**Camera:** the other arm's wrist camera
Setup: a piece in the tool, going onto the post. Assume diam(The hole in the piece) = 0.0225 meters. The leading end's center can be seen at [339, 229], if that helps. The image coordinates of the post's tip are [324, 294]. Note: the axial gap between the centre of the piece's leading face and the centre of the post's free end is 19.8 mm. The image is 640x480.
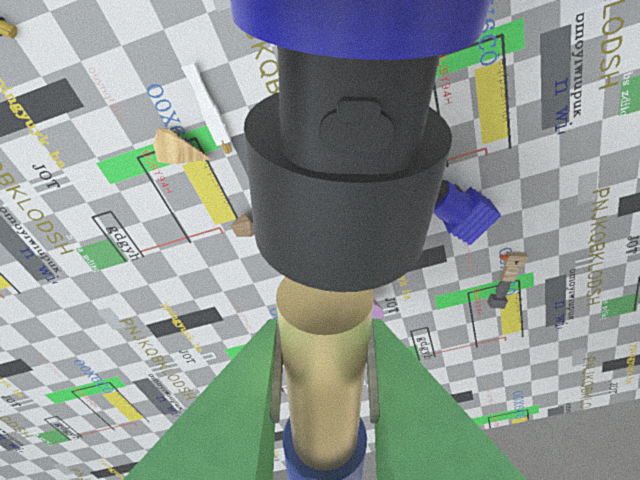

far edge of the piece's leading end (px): [339, 181]
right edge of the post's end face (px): [373, 295]
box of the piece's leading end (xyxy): [254, 181, 423, 293]
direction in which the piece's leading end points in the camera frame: [-0.04, 0.74, 0.68]
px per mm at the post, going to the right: 4.7
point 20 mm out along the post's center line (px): [324, 221]
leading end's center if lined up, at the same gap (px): [324, 222]
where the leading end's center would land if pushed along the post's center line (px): [337, 301]
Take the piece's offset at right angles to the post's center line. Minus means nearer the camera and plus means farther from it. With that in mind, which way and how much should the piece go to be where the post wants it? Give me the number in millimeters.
+1.8 mm
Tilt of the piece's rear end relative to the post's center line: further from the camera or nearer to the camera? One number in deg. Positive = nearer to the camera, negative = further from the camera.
1
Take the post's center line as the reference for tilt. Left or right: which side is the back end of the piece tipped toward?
Right
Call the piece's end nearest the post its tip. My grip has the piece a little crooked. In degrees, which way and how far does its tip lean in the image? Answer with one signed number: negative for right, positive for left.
2°
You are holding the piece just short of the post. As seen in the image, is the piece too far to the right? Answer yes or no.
Yes
